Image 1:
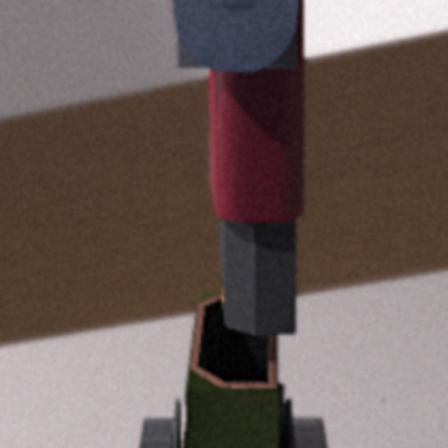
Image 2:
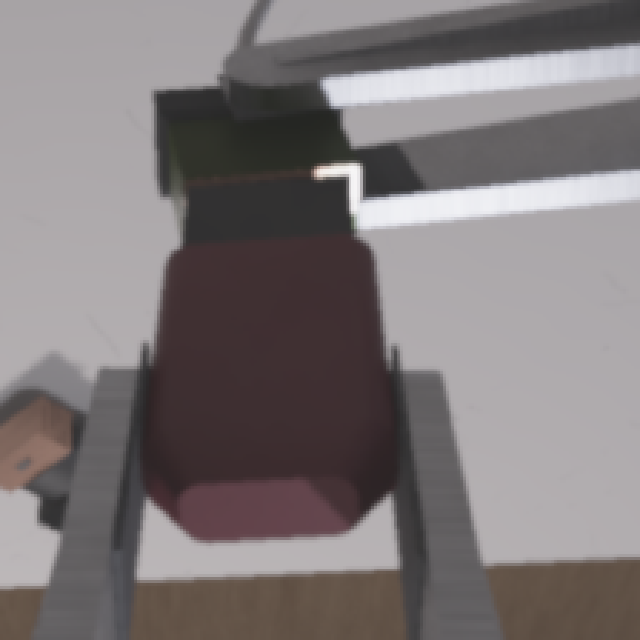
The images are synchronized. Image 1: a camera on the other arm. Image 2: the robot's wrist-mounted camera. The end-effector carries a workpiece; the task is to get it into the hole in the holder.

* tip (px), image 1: (254, 306)
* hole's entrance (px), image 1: (234, 335)
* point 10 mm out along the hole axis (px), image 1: (235, 272)
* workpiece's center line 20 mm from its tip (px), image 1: (254, 167)
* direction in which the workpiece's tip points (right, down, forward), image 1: [0.01, 0.99, 0.14]
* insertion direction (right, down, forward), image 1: [0.00, 0.95, 0.31]
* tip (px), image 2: (271, 207)
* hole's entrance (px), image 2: (271, 208)
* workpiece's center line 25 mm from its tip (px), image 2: (270, 322)
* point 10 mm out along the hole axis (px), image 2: (285, 248)
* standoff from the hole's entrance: 4 mm
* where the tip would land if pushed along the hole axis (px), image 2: (265, 192)
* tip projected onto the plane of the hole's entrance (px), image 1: (254, 332)
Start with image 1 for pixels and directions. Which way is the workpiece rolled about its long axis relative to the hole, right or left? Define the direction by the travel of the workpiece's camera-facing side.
right
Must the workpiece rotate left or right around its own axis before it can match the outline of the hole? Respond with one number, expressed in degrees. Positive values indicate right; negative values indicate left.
-5
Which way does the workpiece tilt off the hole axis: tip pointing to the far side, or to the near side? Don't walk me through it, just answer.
near side
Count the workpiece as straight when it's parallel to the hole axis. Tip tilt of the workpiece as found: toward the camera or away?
As found, the tip is tilted 10° toward the camera.
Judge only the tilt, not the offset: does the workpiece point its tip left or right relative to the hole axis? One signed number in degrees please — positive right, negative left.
1
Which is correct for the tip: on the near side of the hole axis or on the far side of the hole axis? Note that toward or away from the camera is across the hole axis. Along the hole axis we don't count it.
far side
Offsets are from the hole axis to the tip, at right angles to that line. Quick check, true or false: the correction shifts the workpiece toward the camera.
True
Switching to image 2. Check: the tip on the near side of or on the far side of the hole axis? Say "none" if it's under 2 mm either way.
near side
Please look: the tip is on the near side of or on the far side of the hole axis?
near side
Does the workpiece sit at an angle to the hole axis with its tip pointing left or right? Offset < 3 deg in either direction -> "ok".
right
